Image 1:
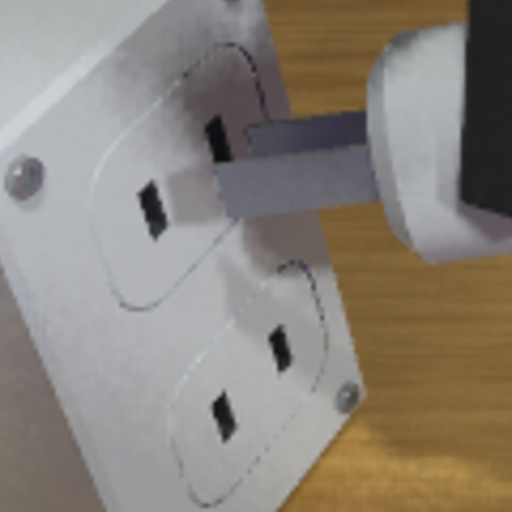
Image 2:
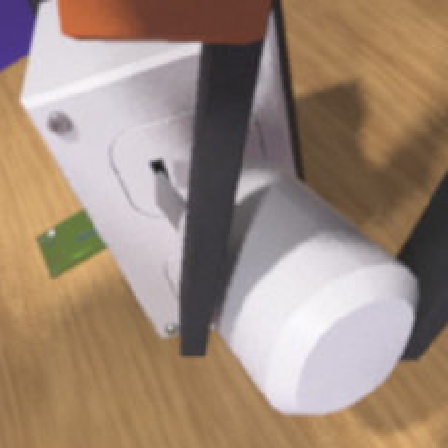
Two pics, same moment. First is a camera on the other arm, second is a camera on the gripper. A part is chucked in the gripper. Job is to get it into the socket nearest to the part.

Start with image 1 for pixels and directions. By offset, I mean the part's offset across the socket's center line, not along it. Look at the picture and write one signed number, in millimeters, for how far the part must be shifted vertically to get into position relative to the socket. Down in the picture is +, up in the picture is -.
+2.4 mm
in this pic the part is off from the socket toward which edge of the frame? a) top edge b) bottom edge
a
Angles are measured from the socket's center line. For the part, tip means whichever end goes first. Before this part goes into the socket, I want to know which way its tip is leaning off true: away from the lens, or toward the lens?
Toward the lens
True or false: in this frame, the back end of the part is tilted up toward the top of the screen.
True
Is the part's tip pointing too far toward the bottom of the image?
Yes
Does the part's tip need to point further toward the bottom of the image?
No
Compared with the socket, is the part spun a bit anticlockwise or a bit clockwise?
clockwise
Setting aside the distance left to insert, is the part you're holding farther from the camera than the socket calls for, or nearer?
Nearer
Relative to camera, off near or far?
Near
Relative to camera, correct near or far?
Far
